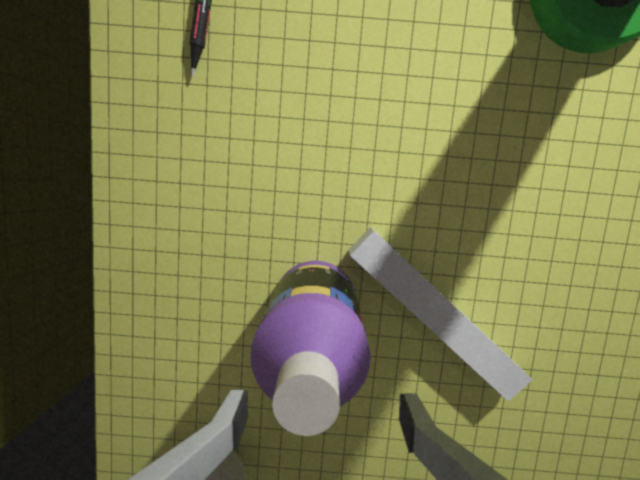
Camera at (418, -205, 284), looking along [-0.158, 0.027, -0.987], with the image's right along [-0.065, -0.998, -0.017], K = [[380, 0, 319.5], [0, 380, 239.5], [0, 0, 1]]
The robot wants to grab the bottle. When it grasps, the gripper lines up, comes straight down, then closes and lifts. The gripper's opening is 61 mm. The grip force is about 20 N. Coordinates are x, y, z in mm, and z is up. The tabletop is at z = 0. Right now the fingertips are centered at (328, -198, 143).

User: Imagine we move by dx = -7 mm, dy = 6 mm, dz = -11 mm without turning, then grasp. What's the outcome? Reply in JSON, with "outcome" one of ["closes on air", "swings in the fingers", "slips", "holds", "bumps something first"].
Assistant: {"outcome": "holds"}

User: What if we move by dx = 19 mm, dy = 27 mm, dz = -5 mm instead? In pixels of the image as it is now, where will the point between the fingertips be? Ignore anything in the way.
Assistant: (254, 358)

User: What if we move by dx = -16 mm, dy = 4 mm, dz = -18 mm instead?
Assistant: (316, 413)

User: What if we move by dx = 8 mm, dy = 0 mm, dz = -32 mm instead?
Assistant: (322, 351)

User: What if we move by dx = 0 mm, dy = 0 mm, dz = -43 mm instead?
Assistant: (324, 356)
